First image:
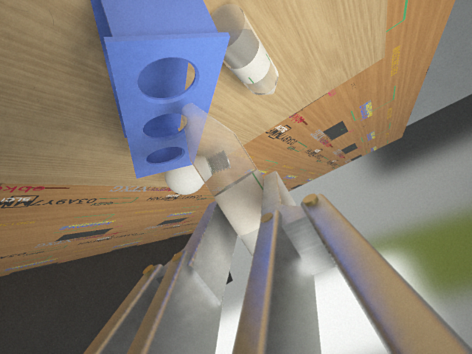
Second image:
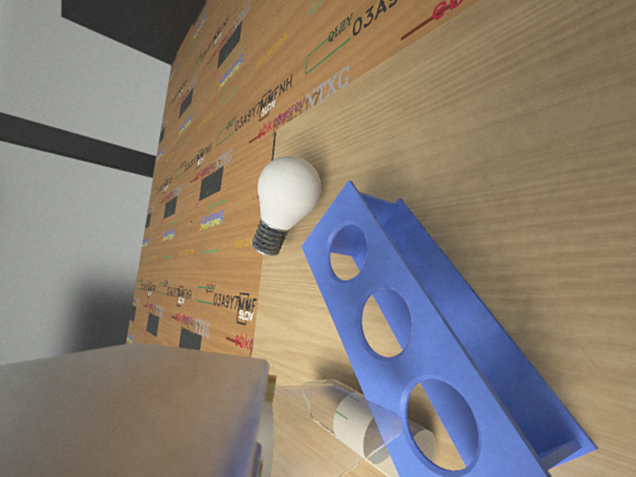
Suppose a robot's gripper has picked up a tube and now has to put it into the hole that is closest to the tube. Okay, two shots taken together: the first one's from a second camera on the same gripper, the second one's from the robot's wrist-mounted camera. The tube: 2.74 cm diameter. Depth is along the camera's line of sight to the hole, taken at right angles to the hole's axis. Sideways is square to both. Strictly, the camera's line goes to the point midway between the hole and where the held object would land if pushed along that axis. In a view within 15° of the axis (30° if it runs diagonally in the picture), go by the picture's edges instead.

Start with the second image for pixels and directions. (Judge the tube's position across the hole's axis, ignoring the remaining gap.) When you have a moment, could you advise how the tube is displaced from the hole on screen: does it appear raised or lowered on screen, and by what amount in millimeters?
Raised, 3 mm
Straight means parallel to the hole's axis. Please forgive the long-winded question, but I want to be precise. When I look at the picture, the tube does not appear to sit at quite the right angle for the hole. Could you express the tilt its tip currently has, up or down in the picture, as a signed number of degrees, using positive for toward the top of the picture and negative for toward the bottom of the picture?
-8°
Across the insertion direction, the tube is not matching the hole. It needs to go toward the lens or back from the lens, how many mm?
Toward the lens, 7 mm.
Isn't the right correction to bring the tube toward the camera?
Yes
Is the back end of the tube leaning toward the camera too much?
No
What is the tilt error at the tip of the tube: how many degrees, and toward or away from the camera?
19° toward the camera
